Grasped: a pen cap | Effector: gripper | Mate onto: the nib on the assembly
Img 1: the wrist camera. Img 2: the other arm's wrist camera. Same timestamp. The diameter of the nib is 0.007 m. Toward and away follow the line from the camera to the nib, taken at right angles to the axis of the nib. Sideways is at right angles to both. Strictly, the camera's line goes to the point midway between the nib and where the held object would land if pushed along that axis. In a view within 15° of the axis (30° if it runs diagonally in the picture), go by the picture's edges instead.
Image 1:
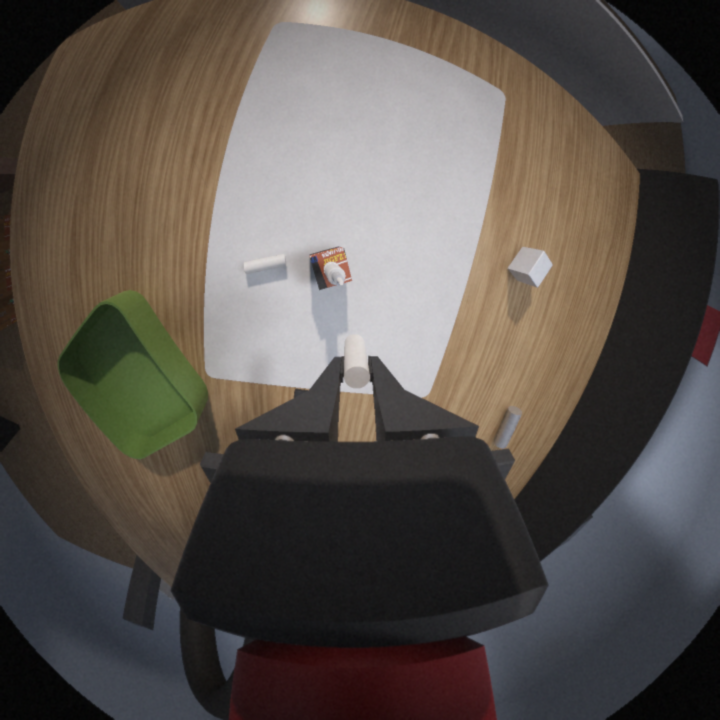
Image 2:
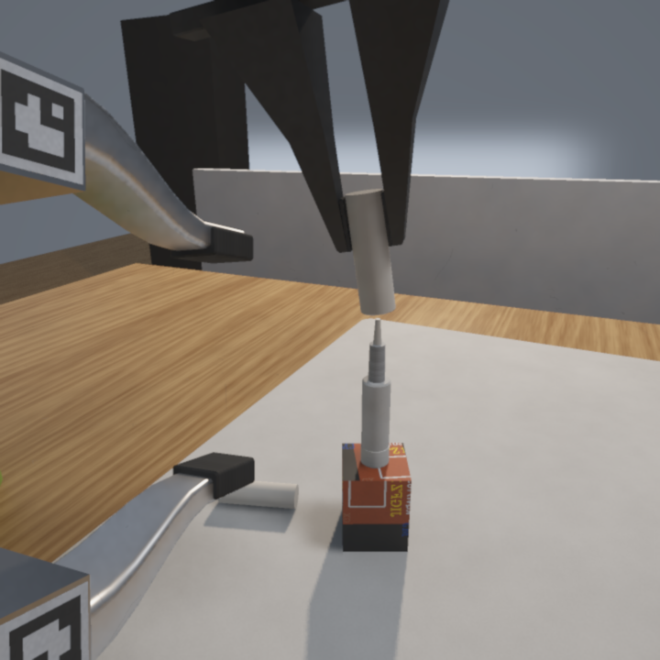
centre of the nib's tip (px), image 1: [341, 283]
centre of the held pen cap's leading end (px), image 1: [354, 343]
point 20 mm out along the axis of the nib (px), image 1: [346, 290]
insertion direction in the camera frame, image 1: [-0.19, -0.44, 0.88]
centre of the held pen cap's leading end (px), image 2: [378, 310]
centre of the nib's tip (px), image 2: [377, 318]
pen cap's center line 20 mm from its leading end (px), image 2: [370, 249]
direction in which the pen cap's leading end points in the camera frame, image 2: [0.14, 0.94, 0.32]
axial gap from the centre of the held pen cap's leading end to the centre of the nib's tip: 14.4 mm
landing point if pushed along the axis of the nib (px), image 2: [377, 351]
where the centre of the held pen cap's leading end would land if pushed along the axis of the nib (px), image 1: [350, 334]

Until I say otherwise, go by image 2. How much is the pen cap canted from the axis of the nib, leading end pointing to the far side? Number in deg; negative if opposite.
-1

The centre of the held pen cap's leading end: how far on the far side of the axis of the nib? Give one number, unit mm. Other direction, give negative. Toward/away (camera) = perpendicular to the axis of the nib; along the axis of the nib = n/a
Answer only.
-32.0

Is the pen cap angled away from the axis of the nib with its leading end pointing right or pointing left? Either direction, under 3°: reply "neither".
right

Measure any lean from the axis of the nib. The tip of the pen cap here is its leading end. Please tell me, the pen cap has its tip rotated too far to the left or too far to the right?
Too far to the right.
